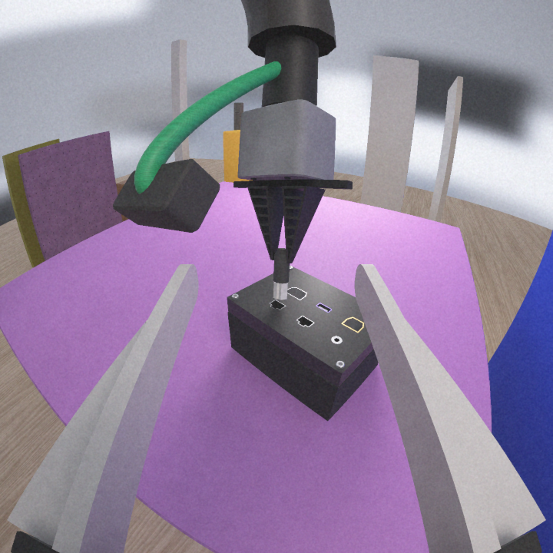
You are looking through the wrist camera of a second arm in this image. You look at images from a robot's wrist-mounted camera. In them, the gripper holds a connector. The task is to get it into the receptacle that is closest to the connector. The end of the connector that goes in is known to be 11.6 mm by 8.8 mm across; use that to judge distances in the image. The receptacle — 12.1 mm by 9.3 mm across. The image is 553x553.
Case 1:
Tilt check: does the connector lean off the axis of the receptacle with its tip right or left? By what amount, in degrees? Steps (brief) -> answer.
Tip at (279, 297)
30 mm back along its center line: (281, 264)
If it were straight, that would be at (281, 268)
The difference has a component of 0.7 px right
At about 1.19 px/mm, that's 0.7 / 1.19 = 0.6 mm
Its rear end leans asin(0.6 / 30) = 1° that way, so its tip points left
=> left, 1 deg

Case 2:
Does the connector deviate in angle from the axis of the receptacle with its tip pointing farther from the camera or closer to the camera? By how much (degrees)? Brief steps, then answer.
If it were straight, the connector would be seen about 54° from end-on
It's seen about 72° from end-on
Its rear end leans 72 - 54 = 18° farther from the camera, so its tip points closer to the camera
=> closer, 18 deg
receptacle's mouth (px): (277, 304)
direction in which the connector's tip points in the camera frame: [-0.05, 0.97, 0.24]
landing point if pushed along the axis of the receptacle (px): (279, 302)
